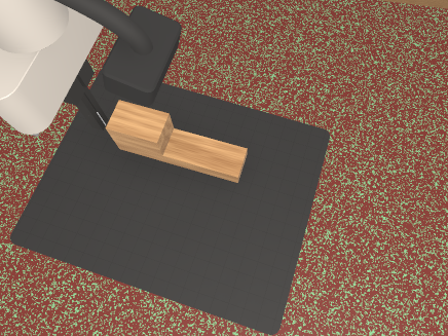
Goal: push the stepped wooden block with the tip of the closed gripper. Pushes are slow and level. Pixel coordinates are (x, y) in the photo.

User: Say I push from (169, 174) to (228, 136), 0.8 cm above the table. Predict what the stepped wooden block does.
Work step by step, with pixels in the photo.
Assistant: In the photo, it goes mostly right.
The center of mass is at (165, 140). Projected to the push's height, it's at (167, 145).
The push's line passes below the center of mass.
Pushing right, below the center of mass, turns it counterclockwise.
Answer: It slides, and turns counterclockwise by about 35° (seen from above).
